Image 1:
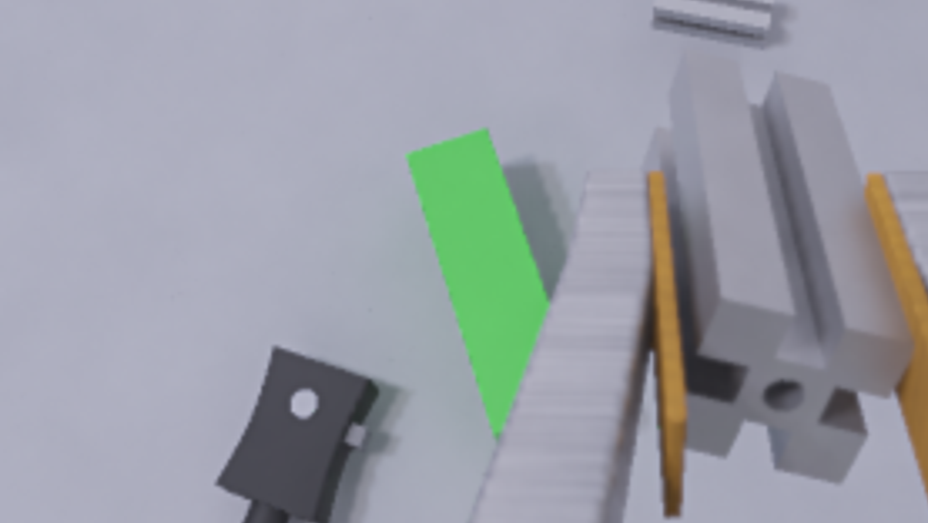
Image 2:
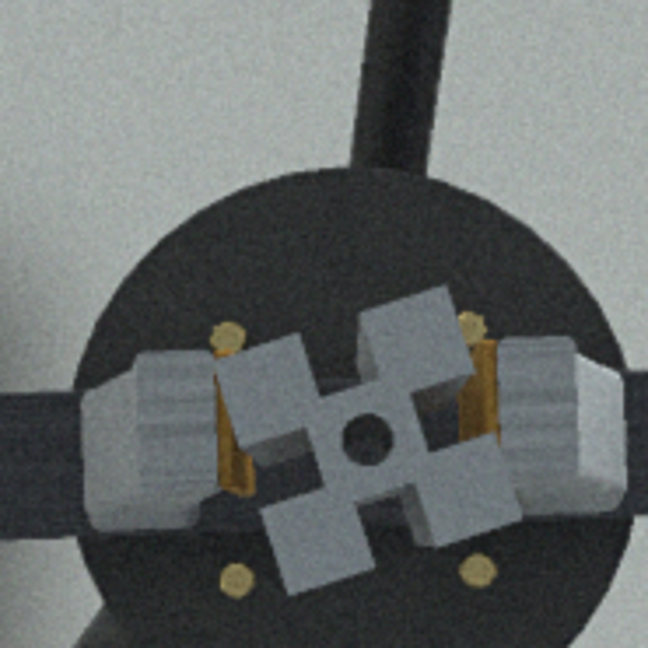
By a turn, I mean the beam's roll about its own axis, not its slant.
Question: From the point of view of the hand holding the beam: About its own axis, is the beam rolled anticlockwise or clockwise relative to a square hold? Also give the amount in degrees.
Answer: 16° clockwise
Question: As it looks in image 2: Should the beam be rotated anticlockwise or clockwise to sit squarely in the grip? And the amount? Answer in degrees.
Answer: 16° clockwise
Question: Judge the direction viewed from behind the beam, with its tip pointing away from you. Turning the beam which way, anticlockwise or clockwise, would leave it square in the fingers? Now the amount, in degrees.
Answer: 16° anticlockwise
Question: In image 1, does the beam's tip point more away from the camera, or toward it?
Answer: Away
